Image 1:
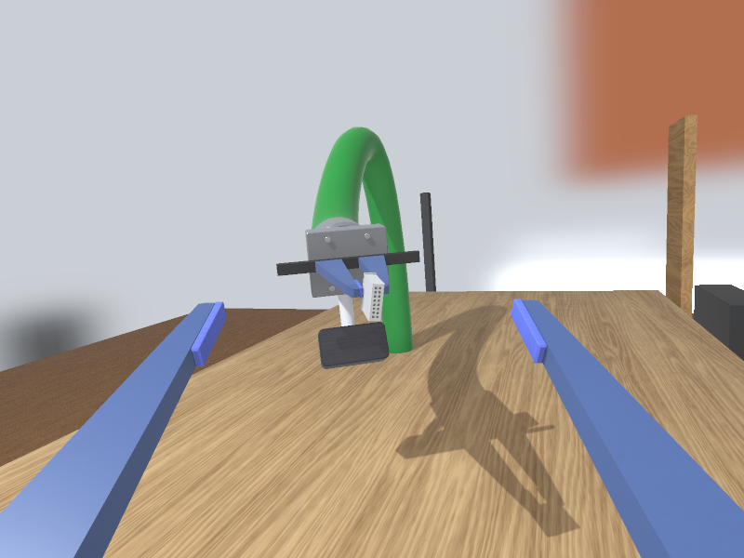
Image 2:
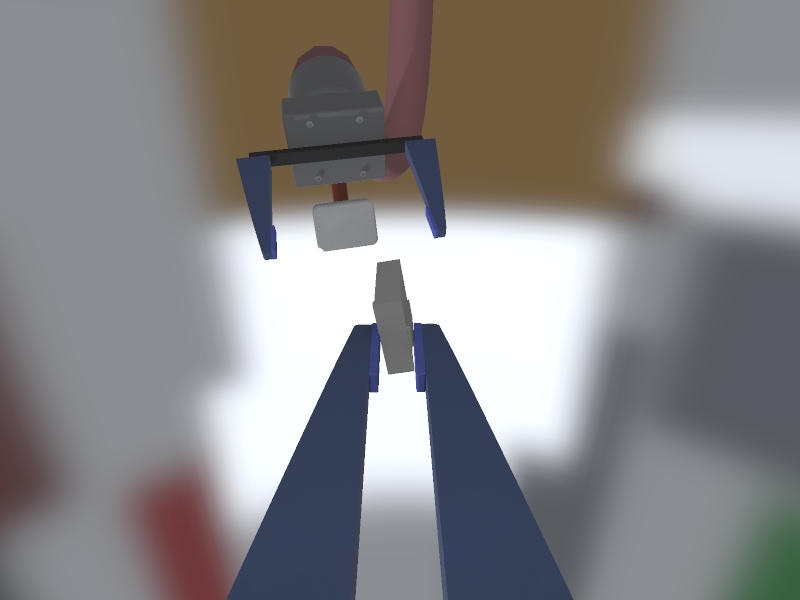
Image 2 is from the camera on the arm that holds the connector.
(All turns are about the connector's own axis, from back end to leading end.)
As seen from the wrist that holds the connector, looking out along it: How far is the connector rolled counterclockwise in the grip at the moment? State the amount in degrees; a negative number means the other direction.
9
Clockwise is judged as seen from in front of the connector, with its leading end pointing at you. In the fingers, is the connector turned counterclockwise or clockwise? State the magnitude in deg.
Clockwise, 9°
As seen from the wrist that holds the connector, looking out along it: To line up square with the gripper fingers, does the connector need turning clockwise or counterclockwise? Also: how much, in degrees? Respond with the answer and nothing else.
Clockwise, 9°
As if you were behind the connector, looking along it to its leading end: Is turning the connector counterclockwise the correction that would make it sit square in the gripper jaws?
No
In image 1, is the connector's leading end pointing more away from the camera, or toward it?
Toward
